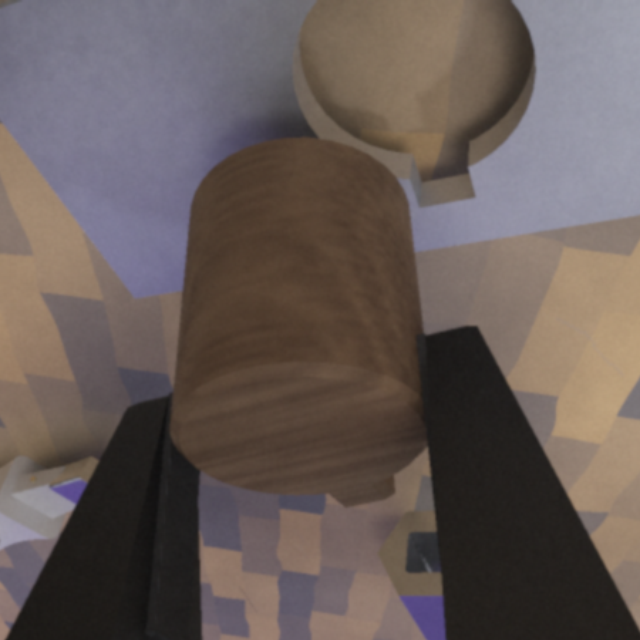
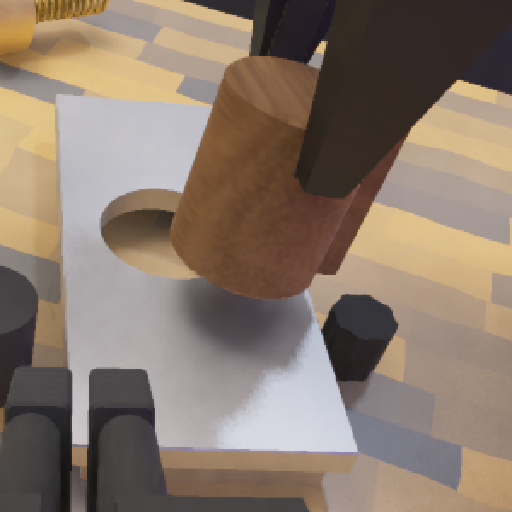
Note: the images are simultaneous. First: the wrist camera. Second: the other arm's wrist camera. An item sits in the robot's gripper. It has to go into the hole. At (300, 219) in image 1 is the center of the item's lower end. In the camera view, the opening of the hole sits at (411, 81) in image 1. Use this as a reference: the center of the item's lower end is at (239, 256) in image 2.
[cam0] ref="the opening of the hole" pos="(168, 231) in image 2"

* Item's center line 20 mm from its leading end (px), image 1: (301, 324)
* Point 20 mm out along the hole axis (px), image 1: (399, 170)
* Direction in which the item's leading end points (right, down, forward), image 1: [-0.03, -0.84, 0.54]
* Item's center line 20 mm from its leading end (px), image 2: (272, 177)
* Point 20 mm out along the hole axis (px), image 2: (184, 163)
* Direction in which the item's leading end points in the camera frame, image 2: [-0.24, 0.73, 0.64]
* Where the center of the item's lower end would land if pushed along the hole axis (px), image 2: (228, 290)
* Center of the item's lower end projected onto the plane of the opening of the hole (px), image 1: (310, 176)
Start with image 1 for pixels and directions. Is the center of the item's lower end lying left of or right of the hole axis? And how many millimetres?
12.2 mm left
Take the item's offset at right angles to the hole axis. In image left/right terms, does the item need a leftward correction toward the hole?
No
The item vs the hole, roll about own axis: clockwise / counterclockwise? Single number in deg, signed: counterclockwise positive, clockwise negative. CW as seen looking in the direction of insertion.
4
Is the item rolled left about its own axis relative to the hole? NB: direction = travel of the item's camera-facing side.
Yes
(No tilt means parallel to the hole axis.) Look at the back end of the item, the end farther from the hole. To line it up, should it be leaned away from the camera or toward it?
Toward it
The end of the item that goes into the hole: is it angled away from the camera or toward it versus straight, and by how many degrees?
Toward the camera, 3°
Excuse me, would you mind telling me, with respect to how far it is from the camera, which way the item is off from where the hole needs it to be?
Too far from the camera
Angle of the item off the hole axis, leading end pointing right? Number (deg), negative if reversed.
-10
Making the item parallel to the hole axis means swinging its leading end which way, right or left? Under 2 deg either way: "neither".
Right
